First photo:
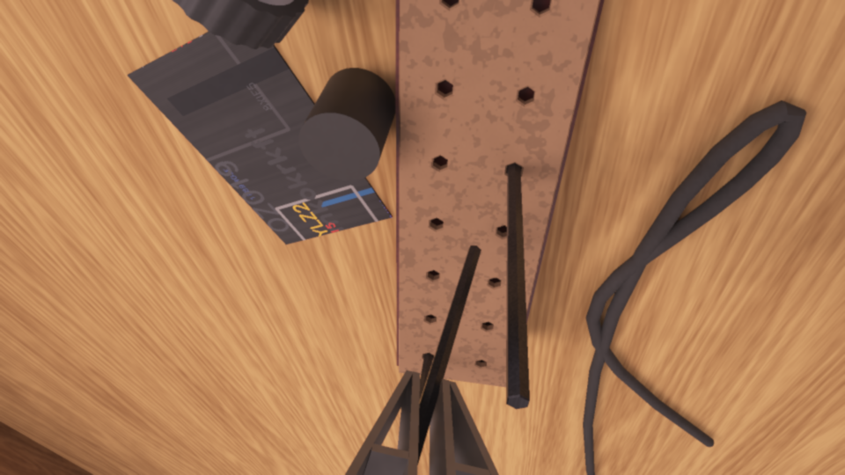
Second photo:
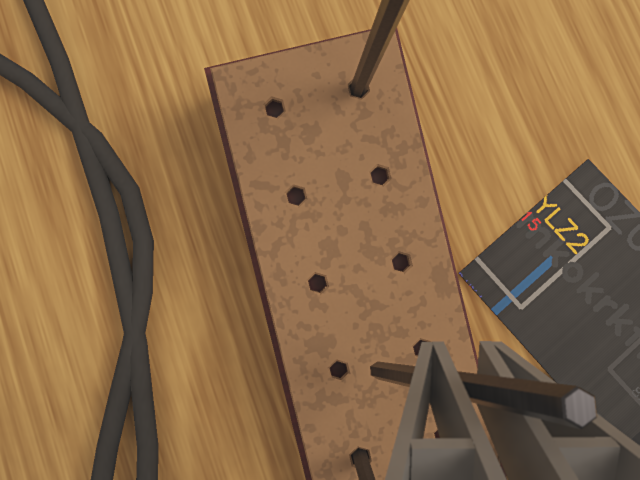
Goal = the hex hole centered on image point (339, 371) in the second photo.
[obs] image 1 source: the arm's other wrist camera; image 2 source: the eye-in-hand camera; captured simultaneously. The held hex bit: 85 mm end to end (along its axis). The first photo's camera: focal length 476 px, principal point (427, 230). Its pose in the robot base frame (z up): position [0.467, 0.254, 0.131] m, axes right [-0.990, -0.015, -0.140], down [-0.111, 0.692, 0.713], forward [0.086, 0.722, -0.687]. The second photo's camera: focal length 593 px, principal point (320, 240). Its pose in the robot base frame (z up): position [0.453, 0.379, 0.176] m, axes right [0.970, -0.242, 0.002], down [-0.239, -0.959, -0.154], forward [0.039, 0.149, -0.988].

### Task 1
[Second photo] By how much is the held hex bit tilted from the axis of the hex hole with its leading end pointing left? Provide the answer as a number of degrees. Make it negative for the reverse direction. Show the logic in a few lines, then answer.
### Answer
Leading end at (377, 370)
50 mm back along its center line: (454, 384)
If it were straight, that would be at (421, 440)
The difference has a component of 34.4 px right
At about 6.24 px/mm, that's 34.4 / 6.24 = 5.5 mm
Its tail end leans asin(5.5 / 50) = 6° that way, so its leading end points left
Final answer: 6

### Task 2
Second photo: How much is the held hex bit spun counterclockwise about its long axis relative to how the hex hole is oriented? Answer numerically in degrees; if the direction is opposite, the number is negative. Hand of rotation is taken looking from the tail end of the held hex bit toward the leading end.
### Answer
-13

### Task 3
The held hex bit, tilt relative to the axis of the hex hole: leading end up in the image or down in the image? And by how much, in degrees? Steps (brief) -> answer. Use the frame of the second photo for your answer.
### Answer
Leading end at (377, 370)
50 mm back along its center line: (454, 384)
If it were straight, that would be at (421, 440)
The difference has a component of 53.8 px up in the image
At about 6.29 px/mm, that's 53.8 / 6.29 = 8.6 mm
Its tail end leans asin(8.6 / 50) = 10° that way, so its leading end points down in the image
Final answer: Down, 10°

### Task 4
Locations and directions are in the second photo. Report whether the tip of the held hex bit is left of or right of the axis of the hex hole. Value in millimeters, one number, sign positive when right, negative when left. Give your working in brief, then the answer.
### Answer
Leading end at (377, 370), hex hole at (339, 371)
Gap along the axis ≈ 10.4 mm
Pushed straight in, it lands at (372, 361)
Its miss has a component of 33.0 px right
Scale that way ≈ 3.85 px/mm
Offset = 33.0 / 3.85 = 8.6 mm
Final answer: 8.6

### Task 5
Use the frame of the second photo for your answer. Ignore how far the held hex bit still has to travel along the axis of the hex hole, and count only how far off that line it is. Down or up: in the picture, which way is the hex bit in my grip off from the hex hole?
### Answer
up
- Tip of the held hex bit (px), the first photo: (475, 249)
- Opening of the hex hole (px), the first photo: (503, 232)
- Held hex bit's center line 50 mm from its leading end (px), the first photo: (430, 392)
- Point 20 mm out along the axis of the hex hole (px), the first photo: (503, 272)
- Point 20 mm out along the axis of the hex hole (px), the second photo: (345, 390)
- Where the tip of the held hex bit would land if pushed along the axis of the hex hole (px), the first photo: (476, 229)
